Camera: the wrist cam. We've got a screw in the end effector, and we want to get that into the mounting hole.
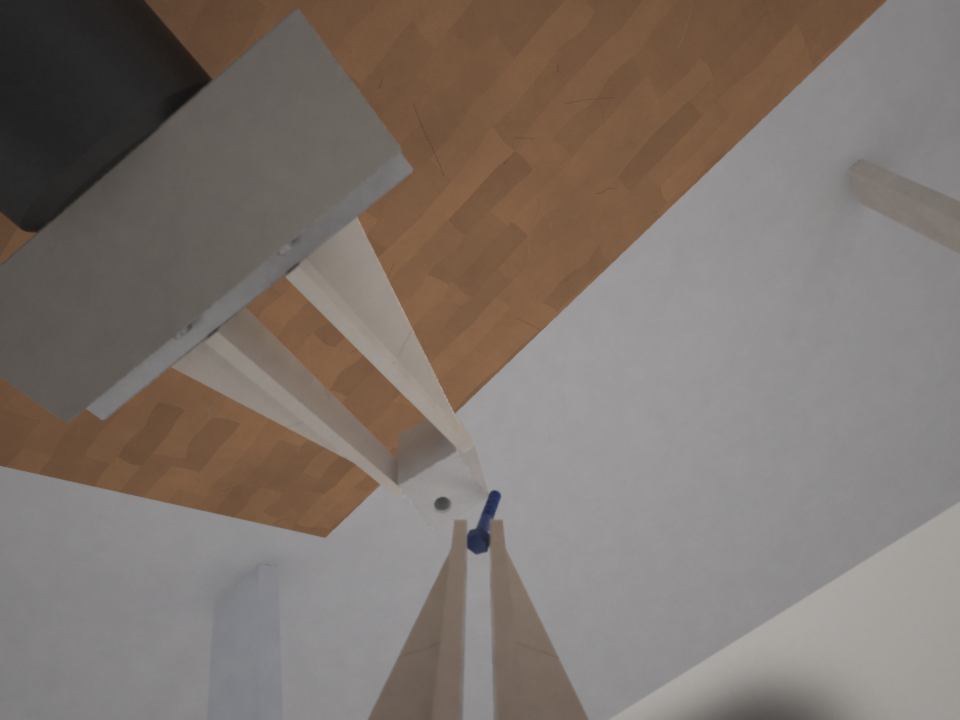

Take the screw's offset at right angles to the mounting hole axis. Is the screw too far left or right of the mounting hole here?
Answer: right

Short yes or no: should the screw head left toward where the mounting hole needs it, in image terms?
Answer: Yes

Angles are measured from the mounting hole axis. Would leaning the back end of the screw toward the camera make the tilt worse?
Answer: Yes

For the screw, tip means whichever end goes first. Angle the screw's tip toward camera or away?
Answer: toward

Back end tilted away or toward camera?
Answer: toward

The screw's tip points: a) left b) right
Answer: b

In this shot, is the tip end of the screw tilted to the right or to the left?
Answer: It's tilted to the right.
